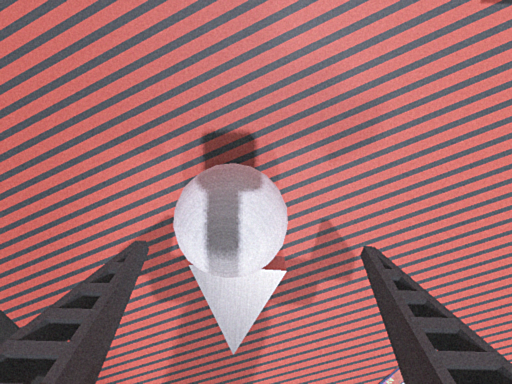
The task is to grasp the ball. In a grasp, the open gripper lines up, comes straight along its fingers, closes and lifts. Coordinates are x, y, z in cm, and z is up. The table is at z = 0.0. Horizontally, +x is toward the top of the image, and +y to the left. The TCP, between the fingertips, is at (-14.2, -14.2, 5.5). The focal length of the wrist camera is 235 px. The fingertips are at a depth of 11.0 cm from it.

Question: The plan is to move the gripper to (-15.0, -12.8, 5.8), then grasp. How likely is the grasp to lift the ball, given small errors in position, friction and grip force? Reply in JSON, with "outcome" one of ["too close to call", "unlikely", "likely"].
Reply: {"outcome": "unlikely"}

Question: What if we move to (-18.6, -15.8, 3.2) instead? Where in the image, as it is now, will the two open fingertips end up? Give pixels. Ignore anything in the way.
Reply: (201, 284) and (360, 288)

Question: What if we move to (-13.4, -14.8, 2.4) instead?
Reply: (179, 202) and (352, 207)

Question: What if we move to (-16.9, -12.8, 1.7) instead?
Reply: (159, 246) and (311, 250)

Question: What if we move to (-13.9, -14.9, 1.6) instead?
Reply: (186, 206) and (347, 210)

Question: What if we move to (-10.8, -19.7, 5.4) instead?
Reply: (267, 176) and (506, 182)

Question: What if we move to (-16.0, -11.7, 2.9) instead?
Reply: (131, 245) and (297, 249)

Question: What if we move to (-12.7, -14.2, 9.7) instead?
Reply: (71, 286) and (433, 295)
